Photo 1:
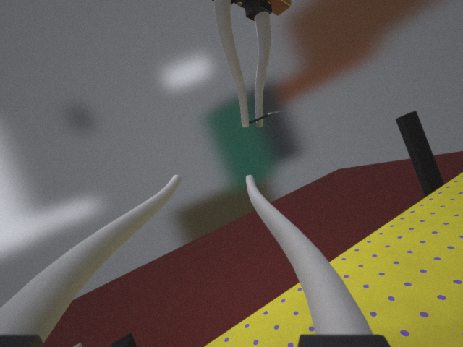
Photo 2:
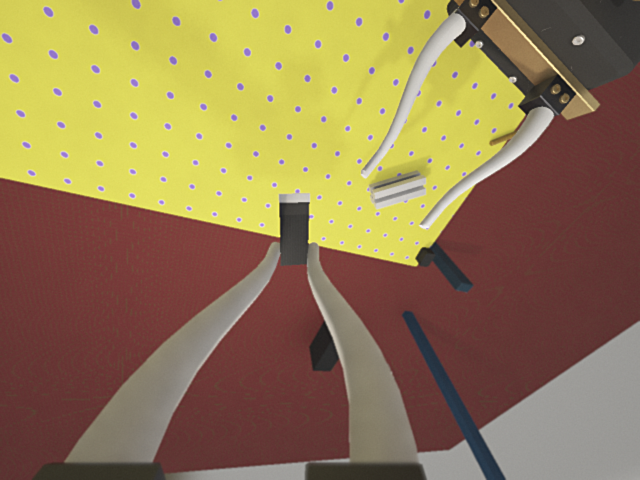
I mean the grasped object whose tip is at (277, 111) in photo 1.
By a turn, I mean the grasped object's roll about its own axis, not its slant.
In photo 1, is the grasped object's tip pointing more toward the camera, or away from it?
Toward

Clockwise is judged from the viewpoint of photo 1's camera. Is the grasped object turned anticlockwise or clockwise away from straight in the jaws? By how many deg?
Anticlockwise, 10°
